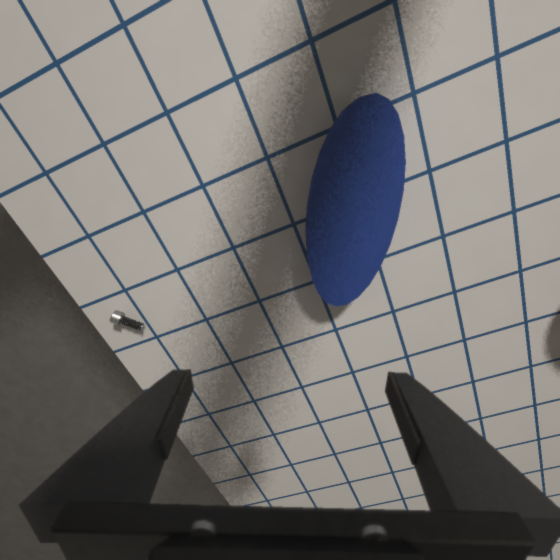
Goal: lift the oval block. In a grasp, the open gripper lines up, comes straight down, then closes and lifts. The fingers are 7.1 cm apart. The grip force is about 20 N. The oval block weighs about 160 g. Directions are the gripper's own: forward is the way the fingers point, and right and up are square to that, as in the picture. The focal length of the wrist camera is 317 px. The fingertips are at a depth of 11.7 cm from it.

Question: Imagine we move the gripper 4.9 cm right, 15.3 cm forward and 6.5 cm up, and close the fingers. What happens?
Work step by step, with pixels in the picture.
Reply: Open fingertips: [307, 160] and [407, 159]
Their height above the table: 0.6 cm
Way in: clear.
The fingers overlap it by 1.8 cm from their tips.
Width at the pads: 5.7 cm
Once gripped, the pads press on it about 10° from head-on.
Weight: about 160 g
Center of mass: [350, 210], 3.5 cm horizontally from the middle of where it's gripped
The pads can hold that.
Answer: It's held firmly, and lifts cleanly.

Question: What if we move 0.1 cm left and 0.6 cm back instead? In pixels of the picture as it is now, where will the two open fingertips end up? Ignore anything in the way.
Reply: [184, 390] and [386, 392]

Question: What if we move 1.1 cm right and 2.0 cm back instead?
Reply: [209, 424] and [439, 428]
